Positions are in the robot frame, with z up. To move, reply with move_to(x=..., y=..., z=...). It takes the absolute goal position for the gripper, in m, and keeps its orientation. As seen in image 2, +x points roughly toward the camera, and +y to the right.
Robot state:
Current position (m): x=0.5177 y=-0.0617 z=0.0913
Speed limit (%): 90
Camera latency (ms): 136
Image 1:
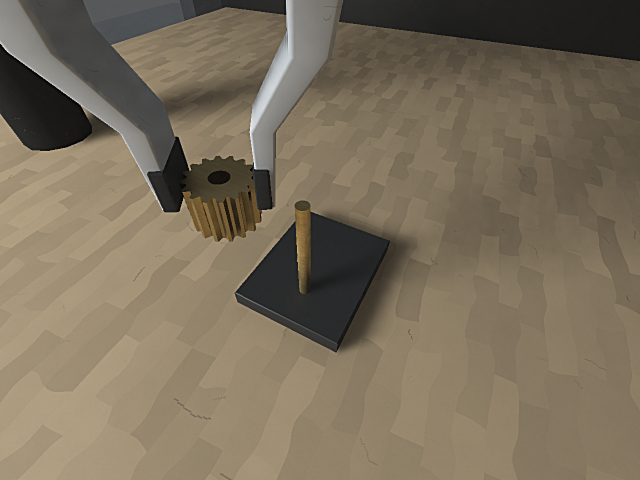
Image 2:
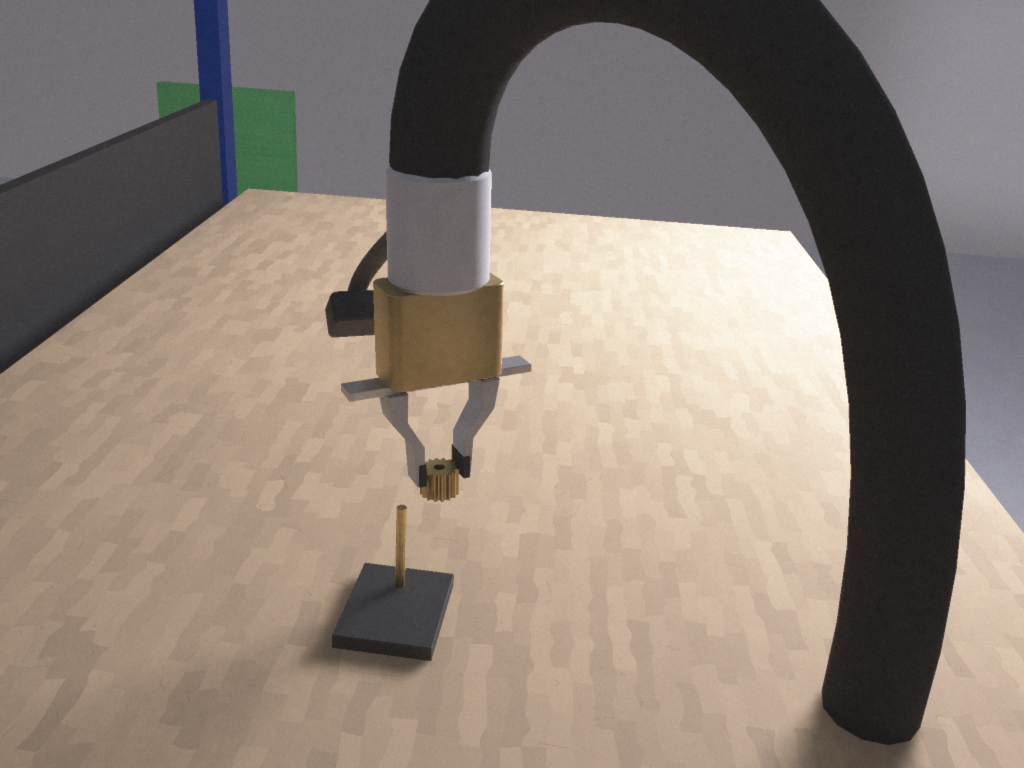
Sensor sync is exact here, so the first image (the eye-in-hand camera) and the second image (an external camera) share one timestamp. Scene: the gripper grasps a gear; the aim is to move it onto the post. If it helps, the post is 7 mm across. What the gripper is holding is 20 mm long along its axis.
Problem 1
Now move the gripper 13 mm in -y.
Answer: move_to(x=0.5177, y=-0.0747, z=0.0913)
